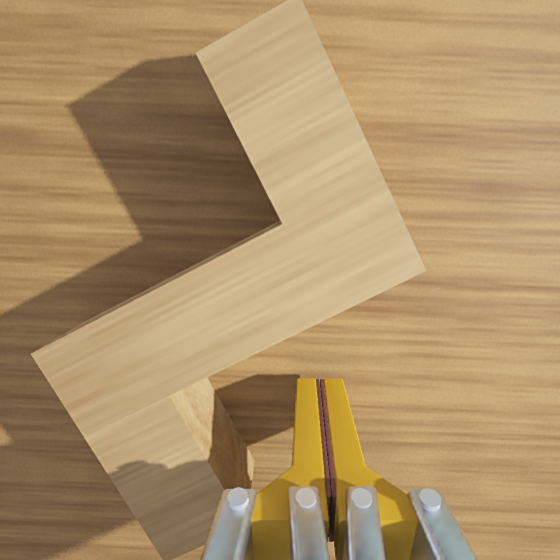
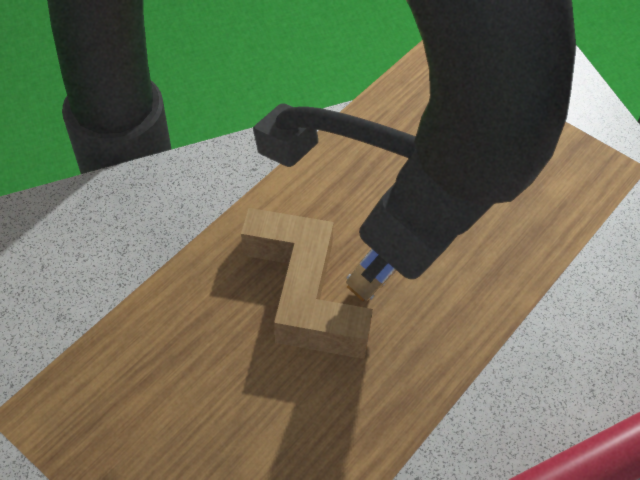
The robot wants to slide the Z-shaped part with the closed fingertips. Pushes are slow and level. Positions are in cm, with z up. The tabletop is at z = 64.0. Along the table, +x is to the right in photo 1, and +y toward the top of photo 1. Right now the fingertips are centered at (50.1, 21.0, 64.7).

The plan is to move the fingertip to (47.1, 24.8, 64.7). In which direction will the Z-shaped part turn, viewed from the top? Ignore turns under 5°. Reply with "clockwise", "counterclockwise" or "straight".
straight
